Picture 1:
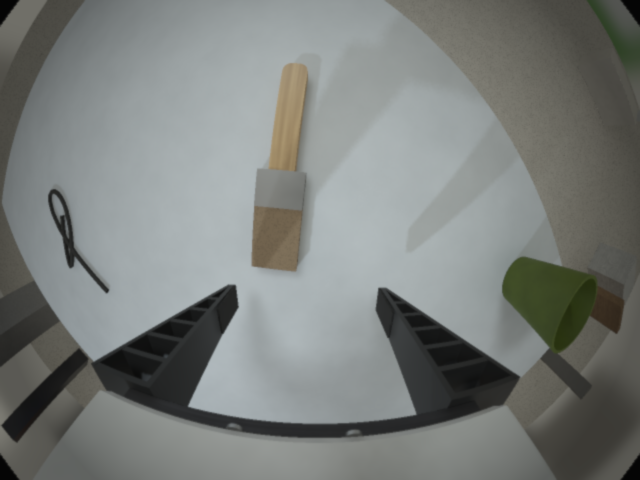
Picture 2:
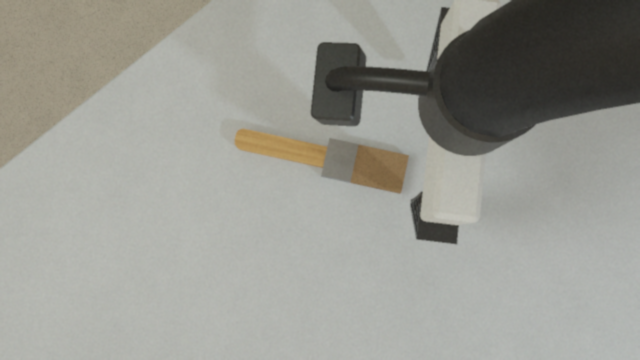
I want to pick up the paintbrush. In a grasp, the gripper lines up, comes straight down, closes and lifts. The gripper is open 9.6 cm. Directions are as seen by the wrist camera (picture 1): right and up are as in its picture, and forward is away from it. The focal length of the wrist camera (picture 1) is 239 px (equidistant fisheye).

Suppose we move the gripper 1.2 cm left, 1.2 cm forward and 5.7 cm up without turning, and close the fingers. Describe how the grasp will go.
It's held firmly, and lifts cleanly.

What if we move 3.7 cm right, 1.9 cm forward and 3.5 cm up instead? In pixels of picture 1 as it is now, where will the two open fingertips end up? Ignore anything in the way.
(292, 245) and (416, 246)

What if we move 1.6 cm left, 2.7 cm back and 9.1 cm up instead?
(201, 156) and (360, 153)

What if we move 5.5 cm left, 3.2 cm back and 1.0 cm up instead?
(145, 285) and (289, 297)

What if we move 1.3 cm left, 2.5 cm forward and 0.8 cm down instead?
(233, 297) and (353, 301)

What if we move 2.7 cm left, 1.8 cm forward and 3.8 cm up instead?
(212, 241) and (335, 243)

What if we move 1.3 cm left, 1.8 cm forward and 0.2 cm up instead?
(230, 287) and (354, 291)
